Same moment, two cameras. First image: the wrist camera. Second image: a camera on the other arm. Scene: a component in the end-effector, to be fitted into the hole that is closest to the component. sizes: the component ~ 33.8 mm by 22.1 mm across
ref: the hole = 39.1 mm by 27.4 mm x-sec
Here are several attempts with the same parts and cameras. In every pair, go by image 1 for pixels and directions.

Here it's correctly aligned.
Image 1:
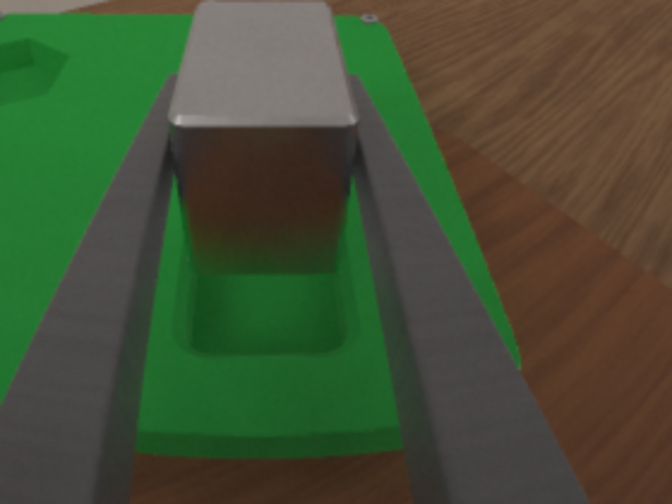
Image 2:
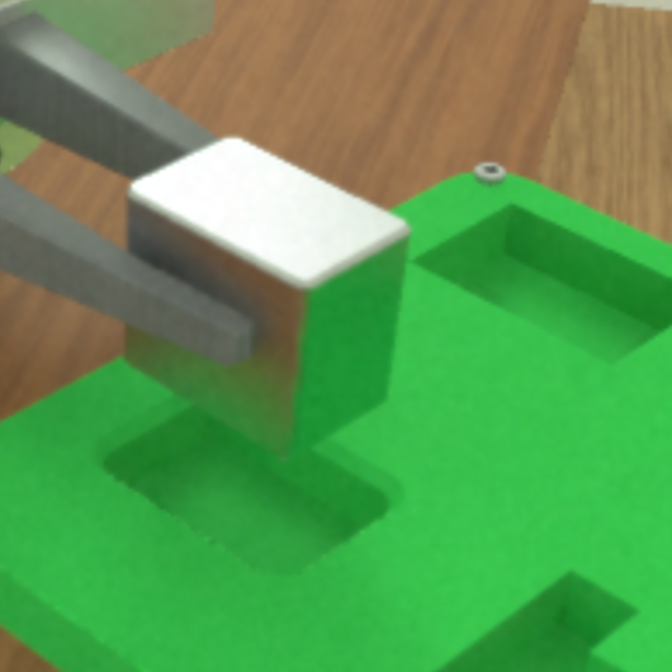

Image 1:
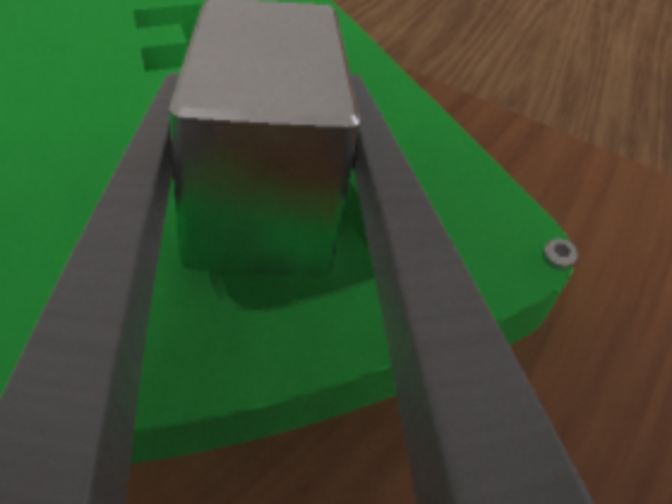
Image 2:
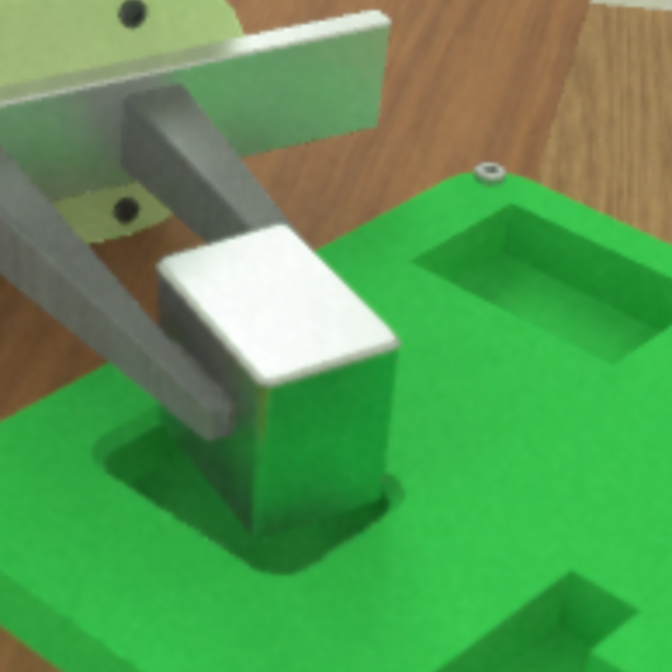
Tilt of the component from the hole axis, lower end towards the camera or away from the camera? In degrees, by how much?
towards, 0.6°
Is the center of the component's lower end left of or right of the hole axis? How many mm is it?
left, 4.0 mm
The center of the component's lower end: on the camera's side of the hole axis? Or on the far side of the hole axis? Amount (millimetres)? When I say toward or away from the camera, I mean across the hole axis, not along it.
camera's side, 1.2 mm
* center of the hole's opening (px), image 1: x=282, y=198
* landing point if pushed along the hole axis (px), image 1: x=258, y=202

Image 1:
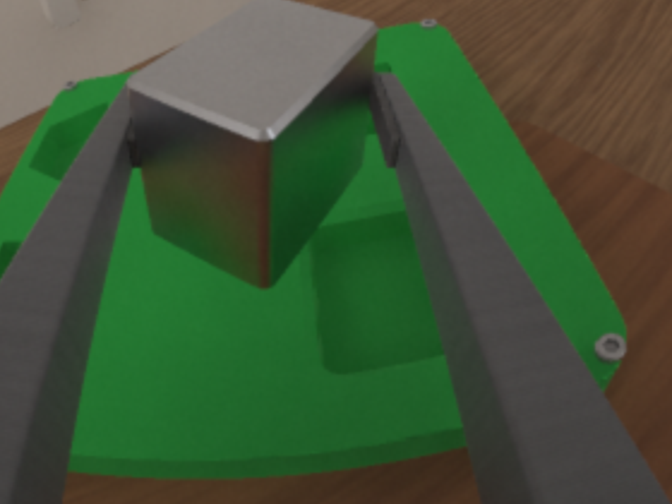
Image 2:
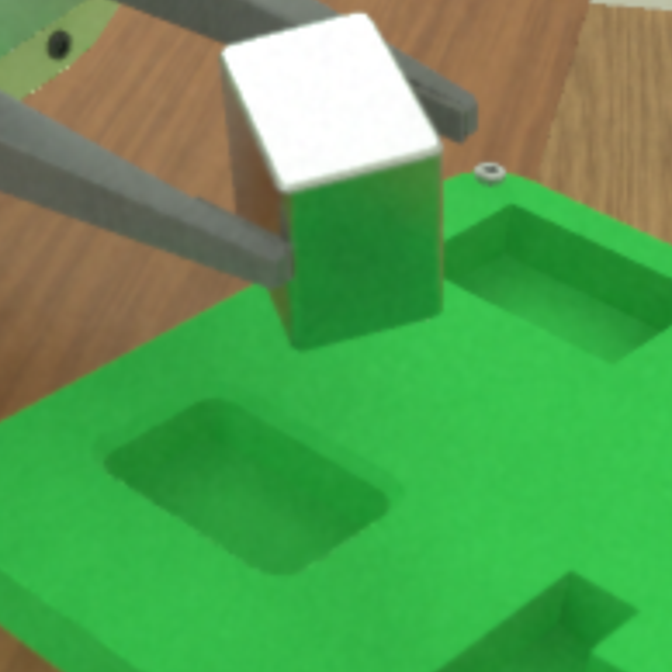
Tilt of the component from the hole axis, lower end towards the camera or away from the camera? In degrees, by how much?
away, 1.5°
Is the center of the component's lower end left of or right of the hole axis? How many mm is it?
left, 17.4 mm
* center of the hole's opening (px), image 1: x=379, y=278
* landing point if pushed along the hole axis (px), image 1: x=293, y=295

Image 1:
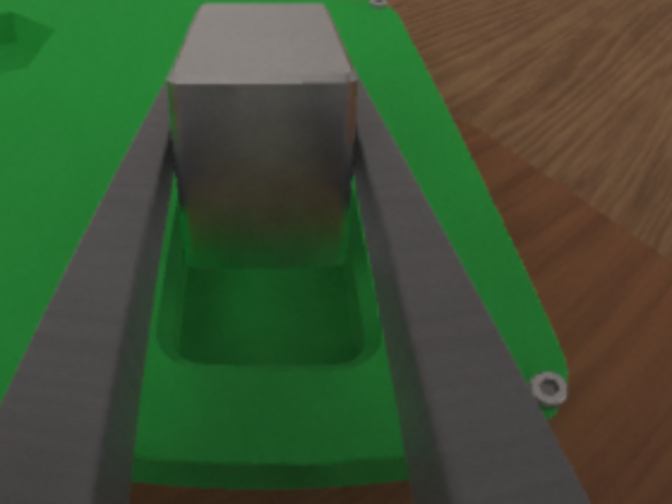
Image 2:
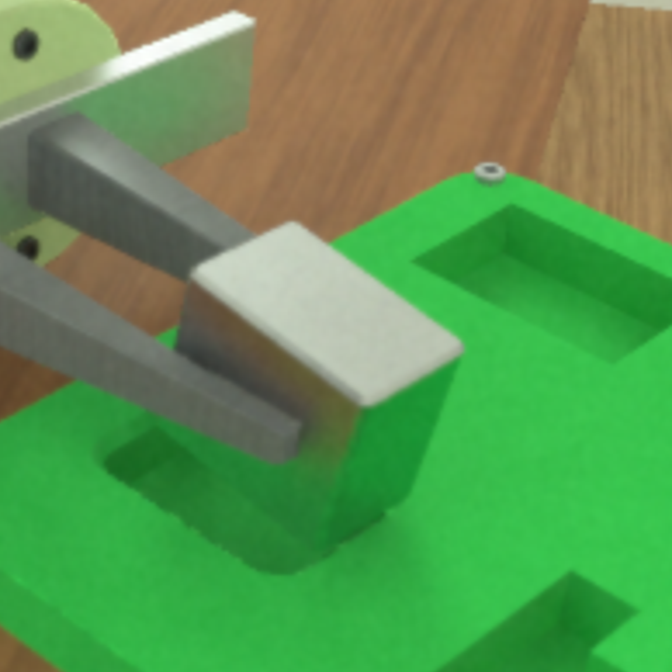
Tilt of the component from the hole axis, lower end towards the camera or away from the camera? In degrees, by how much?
towards, 8.9°
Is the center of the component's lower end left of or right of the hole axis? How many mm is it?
left, 0.7 mm
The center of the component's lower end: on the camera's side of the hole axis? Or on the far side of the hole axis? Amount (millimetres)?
far side, 6.4 mm
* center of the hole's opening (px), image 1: x=267, y=254
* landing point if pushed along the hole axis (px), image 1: x=264, y=225
